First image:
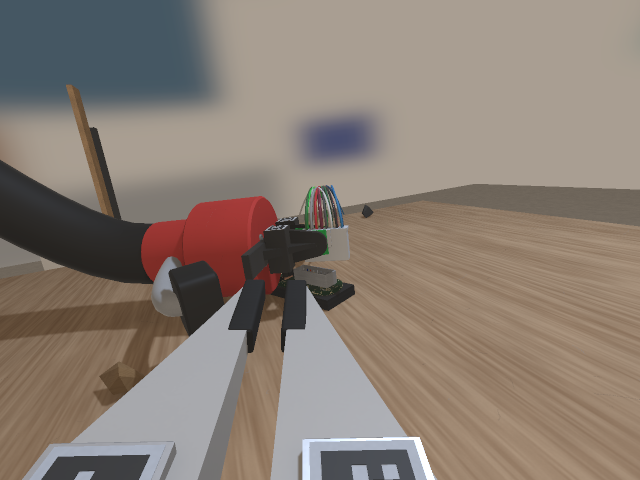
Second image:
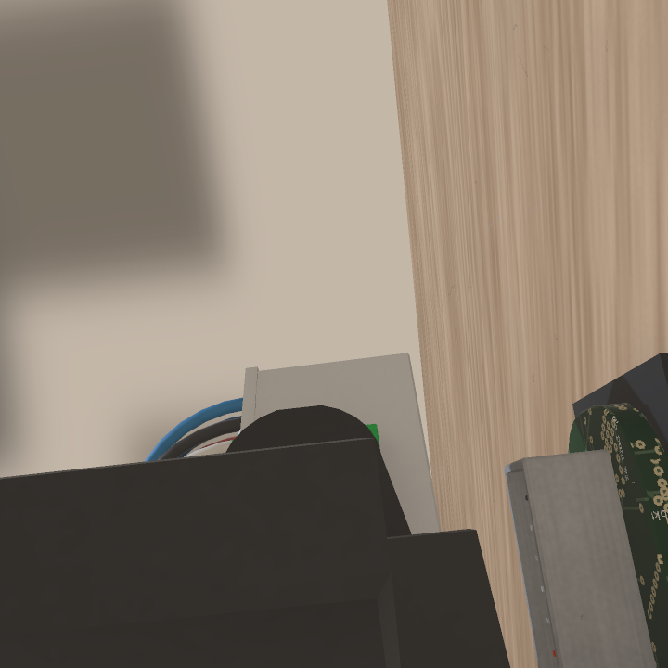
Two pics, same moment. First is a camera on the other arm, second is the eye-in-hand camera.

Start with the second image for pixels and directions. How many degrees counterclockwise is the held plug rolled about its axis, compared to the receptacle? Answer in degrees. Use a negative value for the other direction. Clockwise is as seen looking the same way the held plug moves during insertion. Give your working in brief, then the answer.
Across its leading end, its midline runs from (411, 375) to (448, 590)
Matched to the receptacle, that would run from (409, 345) to (446, 603)
So it's rolled about 31° counterclockwise
=> +31

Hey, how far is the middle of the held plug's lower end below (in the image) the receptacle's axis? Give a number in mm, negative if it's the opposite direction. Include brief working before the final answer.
Leading end at (427, 467), receptacle at (537, 608)
Gap along the axis ≈ 12.6 mm
Pushed straight in, it lands at (514, 458)
Its miss has a component of 151.7 px toward the top of the picture
Scale that way ≈ 7.51 px/mm
Offset = 151.7 / 7.51 = 20.2 mm
=> -20.2

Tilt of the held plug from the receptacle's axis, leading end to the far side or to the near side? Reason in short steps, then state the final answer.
Leading end at (427, 467)
10 mm back along its center line: (358, 475)
If it were straight, that would be at (358, 475)
The difference has a component of 0.2 px to the far side
At about 0.75 px/mm, that's 0.2 / 0.75 = 0.3 mm
Its tail end leans asin(0.3 / 10) = 2° that way, so its leading end points to the near side
=> Near side

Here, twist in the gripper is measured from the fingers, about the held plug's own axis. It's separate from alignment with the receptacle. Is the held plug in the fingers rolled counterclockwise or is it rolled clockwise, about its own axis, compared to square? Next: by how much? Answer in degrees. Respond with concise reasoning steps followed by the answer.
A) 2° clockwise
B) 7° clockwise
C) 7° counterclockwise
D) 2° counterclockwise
Across its leading end, its midline runs from (411, 375) to (448, 590)
Square in the fingers, that would run from (411, 378) to (448, 587)
So it's rolled about 2° clockwise
=> A
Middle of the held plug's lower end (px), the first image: (327, 259)
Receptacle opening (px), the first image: (313, 269)
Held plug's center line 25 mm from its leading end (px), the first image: (324, 230)
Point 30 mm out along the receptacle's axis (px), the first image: (309, 237)
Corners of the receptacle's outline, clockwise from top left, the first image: (294, 268), (303, 264), (334, 270), (325, 274)
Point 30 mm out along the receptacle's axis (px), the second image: (322, 629)
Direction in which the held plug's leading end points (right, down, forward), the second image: [0.99, -0.12, -0.07]
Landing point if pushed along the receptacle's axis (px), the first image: (329, 273)

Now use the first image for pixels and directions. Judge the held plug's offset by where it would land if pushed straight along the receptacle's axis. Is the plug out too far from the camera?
No
